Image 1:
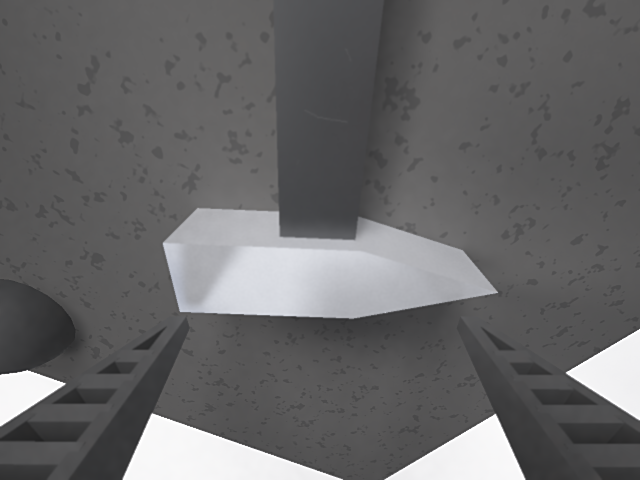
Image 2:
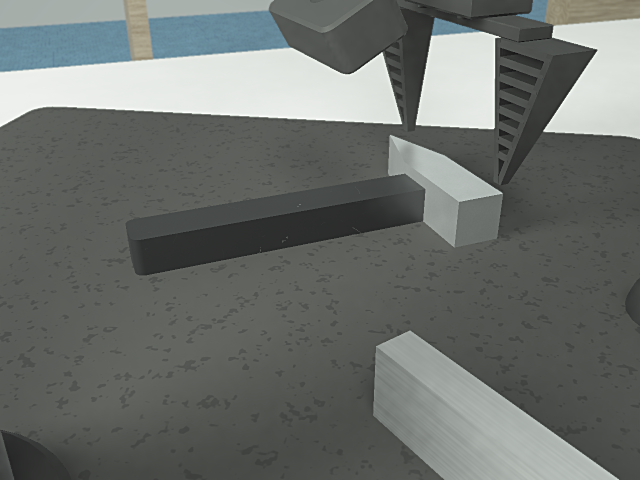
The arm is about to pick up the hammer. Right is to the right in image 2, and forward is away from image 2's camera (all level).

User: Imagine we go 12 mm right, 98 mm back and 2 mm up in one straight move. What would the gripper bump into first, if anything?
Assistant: Nothing
